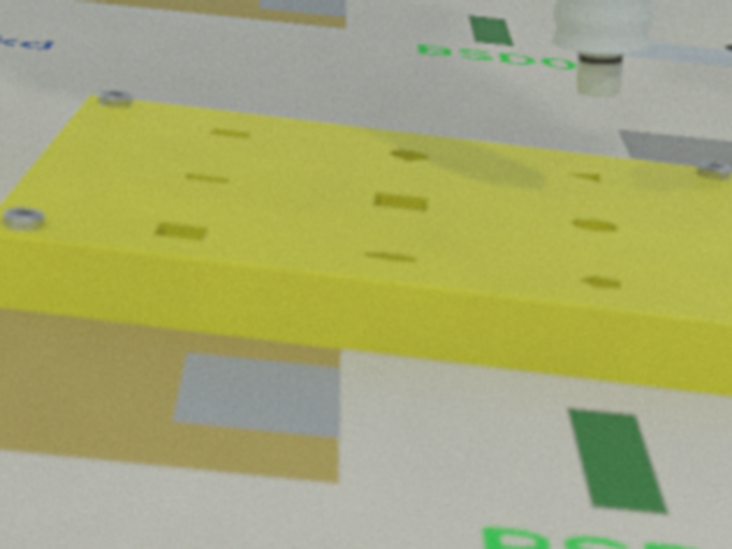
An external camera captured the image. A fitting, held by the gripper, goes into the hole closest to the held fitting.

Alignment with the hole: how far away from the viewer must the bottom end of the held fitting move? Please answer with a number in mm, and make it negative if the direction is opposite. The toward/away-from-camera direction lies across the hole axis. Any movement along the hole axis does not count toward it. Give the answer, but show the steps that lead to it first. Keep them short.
Lower end at (598, 92), hole at (594, 225)
Gap along the axis ≈ 18.4 mm
Pushed straight in, it lands at (580, 210)
Its miss has a component of 13.0 px away from the viewer
Scale that way ≈ 1.66 px/mm
Offset = 13.0 / 1.66 = 7.8 mm
Final answer: -7.8
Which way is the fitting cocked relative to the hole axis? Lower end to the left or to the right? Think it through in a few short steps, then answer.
Lower end at (598, 92)
10 mm back along its center line: (602, 26)
If it were straight, that would be at (608, 26)
The difference has a component of 6.0 px to the left
At about 6.7 px/mm, that's 6.0 / 6.7 = 0.9 mm
Its top leans asin(0.9 / 10) = 5° that way, so its lower end points to the right
Final answer: Right
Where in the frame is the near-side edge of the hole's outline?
(593, 231)
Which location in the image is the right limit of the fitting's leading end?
(621, 93)
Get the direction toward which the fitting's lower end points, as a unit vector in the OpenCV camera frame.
[-0.01, 0.91, 0.42]
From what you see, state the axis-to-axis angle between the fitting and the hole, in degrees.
5°
